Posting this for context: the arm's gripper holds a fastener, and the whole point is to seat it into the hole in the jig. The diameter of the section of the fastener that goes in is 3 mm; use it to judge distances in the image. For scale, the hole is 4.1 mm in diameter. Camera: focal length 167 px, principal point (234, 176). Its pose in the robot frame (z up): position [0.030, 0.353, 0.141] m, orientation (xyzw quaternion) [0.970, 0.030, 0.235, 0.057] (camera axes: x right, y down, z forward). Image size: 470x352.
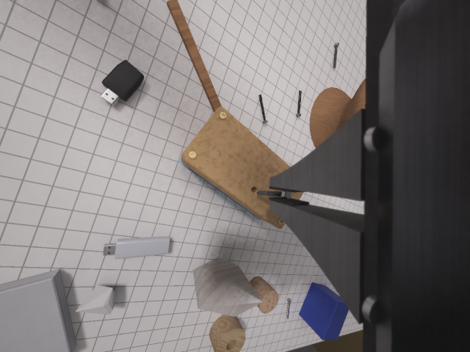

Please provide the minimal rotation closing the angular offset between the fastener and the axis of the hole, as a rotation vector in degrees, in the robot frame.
[4, -9, 2]
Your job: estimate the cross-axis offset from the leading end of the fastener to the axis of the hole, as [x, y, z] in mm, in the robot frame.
[0.1, 1.5, -0.2]
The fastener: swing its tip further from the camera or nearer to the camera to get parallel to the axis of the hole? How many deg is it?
8° further
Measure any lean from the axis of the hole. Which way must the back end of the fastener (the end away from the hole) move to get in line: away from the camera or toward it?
Toward it
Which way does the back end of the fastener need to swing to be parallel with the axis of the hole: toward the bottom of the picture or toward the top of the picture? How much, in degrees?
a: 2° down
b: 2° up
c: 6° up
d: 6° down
d
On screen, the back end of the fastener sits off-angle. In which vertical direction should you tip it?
Down
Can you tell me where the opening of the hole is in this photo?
(253, 189)
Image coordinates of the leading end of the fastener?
(258, 192)
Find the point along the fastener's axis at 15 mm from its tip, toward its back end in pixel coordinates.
(273, 193)
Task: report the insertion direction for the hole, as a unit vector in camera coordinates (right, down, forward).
[-0.31, -0.01, 0.95]
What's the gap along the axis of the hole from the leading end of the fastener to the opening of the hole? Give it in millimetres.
7.3 mm
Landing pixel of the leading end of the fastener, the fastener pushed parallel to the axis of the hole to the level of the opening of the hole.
(253, 191)
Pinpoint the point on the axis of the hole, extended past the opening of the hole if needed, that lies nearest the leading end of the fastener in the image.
(258, 190)
